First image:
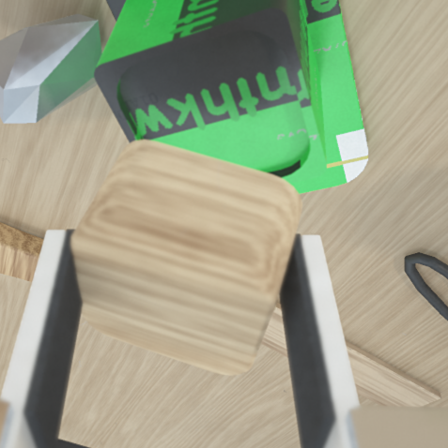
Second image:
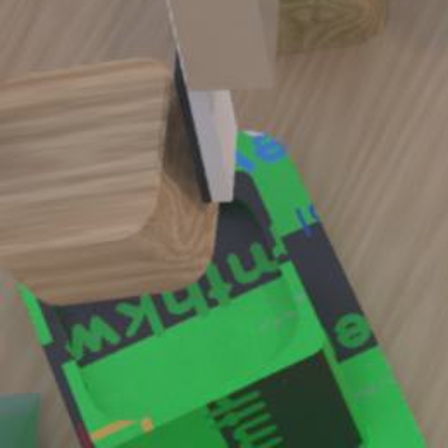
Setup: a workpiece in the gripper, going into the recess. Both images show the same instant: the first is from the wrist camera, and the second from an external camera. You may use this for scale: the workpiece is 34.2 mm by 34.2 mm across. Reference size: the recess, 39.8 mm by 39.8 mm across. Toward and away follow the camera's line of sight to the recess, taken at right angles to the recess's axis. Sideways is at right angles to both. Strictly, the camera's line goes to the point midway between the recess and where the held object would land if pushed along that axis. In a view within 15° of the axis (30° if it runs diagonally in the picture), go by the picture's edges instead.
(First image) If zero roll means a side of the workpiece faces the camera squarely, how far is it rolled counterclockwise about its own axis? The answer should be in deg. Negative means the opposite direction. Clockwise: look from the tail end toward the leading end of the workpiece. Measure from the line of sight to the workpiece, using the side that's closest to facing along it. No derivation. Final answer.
+9
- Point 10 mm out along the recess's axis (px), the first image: (211, 149)
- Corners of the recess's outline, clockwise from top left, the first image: (102, 74), (275, 17), (318, 169), (170, 202)

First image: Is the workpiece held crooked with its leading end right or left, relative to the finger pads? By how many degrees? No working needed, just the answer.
Right, 18°
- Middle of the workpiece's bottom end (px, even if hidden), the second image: (130, 209)

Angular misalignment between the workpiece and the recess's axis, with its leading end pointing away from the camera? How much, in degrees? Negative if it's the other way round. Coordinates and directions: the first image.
-6

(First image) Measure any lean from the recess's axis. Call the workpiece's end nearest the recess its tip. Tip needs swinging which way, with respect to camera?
Away from the camera.

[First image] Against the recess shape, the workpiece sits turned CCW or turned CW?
CW
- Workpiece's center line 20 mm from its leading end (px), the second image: (75, 159)
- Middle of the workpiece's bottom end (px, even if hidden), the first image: (204, 219)

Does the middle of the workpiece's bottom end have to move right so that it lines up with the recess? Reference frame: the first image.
No

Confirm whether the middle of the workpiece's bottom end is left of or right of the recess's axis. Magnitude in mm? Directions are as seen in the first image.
Right, 1 mm
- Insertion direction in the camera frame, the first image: [0.13, -0.73, 0.67]
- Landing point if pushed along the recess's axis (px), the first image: (218, 123)
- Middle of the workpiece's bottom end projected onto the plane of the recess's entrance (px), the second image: (178, 303)
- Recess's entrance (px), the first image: (215, 124)
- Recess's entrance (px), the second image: (174, 305)

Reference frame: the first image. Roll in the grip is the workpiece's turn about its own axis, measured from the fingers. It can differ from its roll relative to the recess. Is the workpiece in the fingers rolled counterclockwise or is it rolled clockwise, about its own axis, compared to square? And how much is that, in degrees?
Clockwise, 3°

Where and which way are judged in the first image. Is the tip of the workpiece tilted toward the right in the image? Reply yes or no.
yes

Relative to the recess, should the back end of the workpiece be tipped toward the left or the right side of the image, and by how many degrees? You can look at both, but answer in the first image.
Toward the right side, 11 degrees
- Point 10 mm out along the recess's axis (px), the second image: (160, 277)

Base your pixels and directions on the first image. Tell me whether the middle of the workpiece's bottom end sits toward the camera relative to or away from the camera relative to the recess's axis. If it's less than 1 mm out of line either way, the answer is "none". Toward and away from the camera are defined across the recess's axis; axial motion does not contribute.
none
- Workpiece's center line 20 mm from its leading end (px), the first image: (170, 300)
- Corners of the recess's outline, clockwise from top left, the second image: (37, 268), (239, 178), (313, 341), (105, 438)

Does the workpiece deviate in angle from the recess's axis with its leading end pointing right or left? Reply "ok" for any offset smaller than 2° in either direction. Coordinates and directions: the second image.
Right
